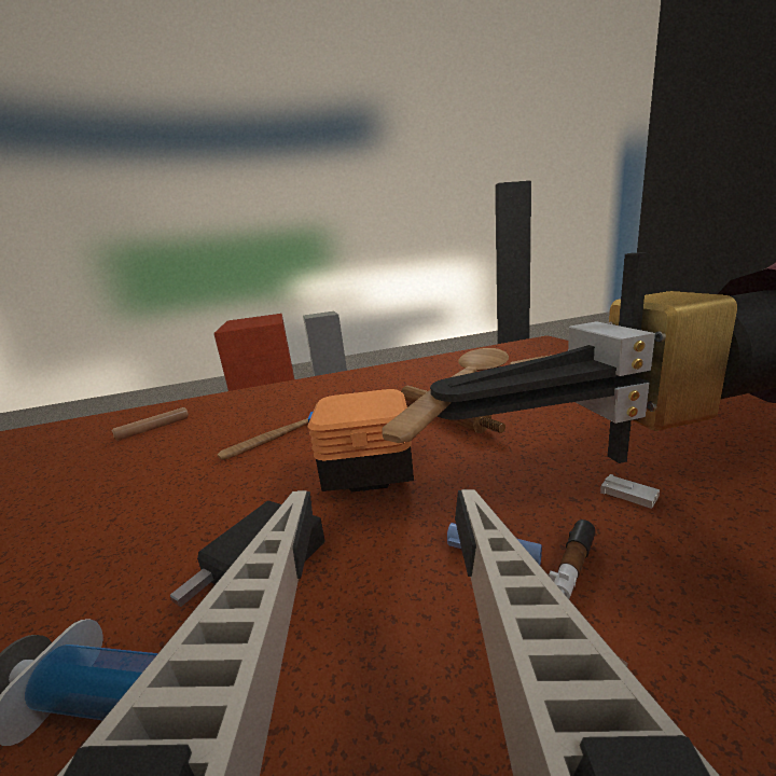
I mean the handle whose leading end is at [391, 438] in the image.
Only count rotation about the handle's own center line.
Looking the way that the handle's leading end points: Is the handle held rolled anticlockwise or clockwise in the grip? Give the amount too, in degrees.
anticlockwise, 4.1 deg
